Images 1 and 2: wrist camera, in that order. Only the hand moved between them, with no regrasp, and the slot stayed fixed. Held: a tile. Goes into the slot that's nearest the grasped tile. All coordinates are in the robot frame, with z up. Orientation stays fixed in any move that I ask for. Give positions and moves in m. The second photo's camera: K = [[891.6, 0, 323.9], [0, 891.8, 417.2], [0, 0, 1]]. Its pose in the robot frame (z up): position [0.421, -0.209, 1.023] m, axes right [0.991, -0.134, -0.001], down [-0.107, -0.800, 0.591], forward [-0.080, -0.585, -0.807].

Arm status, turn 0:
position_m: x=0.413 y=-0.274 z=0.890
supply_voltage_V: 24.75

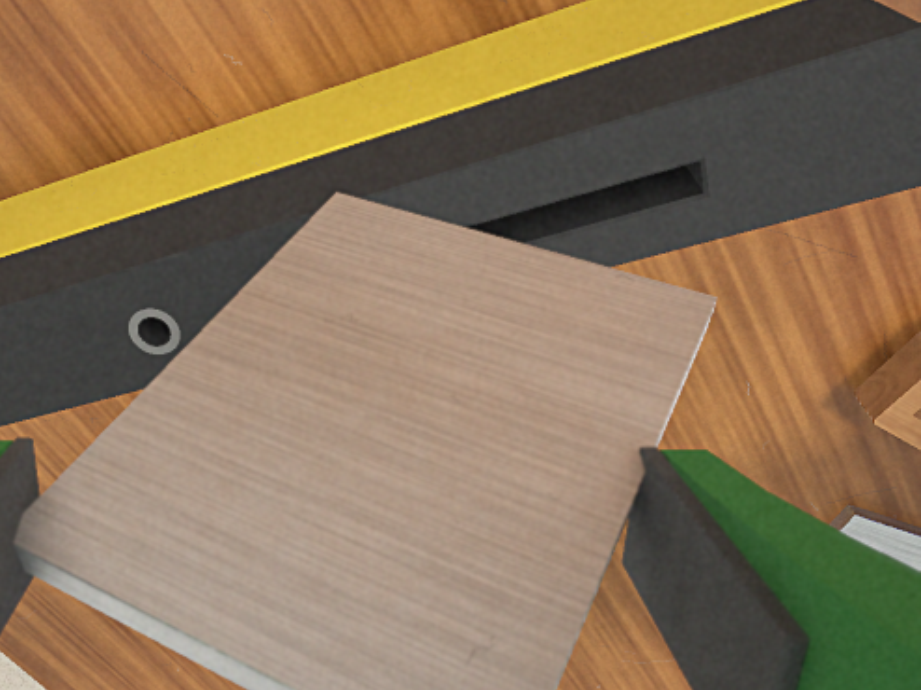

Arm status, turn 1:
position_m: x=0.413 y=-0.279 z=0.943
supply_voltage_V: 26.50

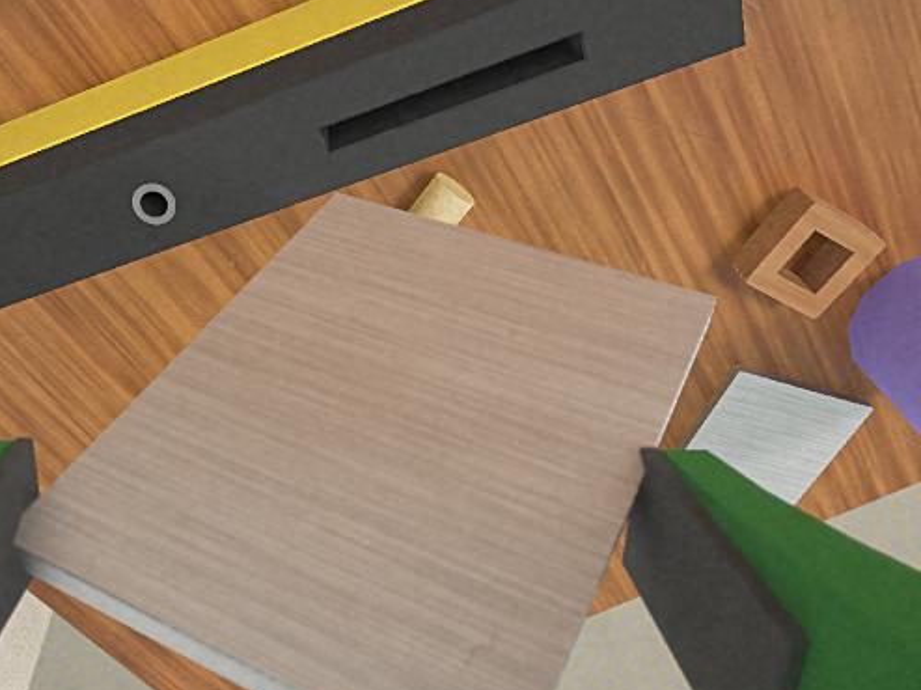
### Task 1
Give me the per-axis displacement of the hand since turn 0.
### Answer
x=0.000 y=-0.005 z=0.053
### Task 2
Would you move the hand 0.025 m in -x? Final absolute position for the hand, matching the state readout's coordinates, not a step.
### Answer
x=0.388 y=-0.279 z=0.943
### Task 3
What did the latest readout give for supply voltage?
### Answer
26.50 V
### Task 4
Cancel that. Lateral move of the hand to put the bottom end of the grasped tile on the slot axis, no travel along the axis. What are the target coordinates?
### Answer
x=0.413 y=-0.279 z=0.943
